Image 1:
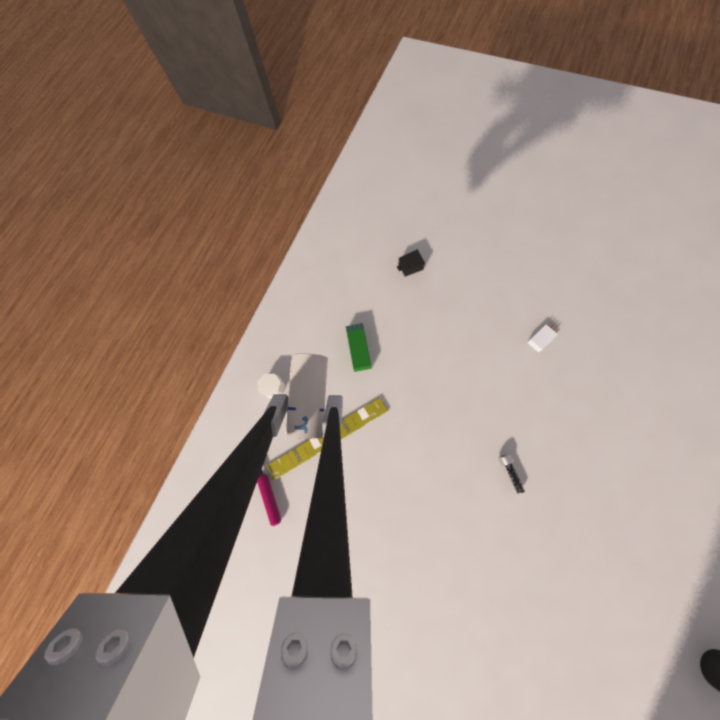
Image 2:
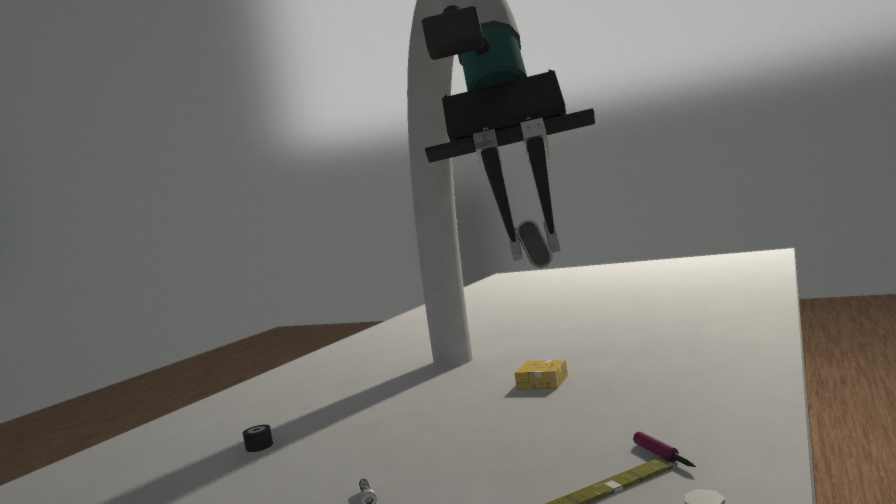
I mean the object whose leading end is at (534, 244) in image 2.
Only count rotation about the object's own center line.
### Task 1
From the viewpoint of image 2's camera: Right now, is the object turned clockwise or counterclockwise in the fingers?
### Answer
counterclockwise
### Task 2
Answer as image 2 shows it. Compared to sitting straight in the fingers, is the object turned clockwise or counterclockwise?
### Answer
counterclockwise
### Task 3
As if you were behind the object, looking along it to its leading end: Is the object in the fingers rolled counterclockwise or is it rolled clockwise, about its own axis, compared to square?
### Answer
clockwise
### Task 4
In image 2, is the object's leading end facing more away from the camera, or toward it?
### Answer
toward
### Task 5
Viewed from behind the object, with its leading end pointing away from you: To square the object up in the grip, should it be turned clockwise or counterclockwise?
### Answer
counterclockwise
